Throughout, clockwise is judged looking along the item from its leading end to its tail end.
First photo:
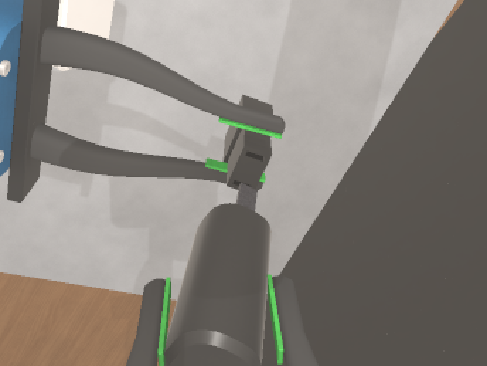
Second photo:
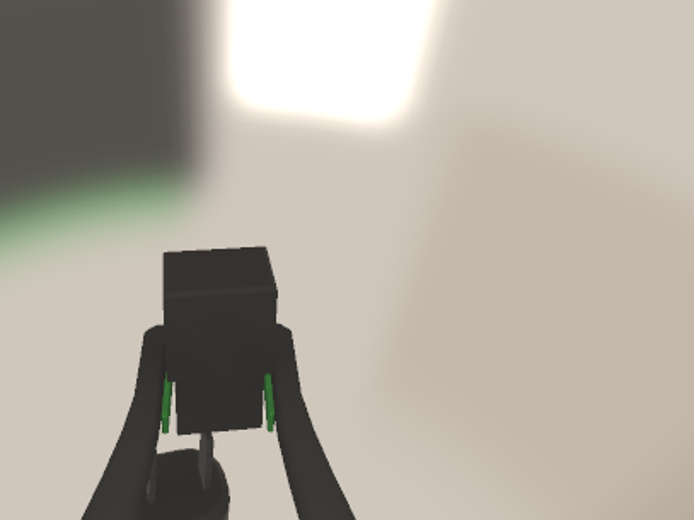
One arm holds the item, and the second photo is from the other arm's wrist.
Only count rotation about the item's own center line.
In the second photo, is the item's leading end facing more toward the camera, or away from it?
Toward

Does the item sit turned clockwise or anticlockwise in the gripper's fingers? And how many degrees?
Anticlockwise, 30°

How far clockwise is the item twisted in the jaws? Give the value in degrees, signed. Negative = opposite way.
-30
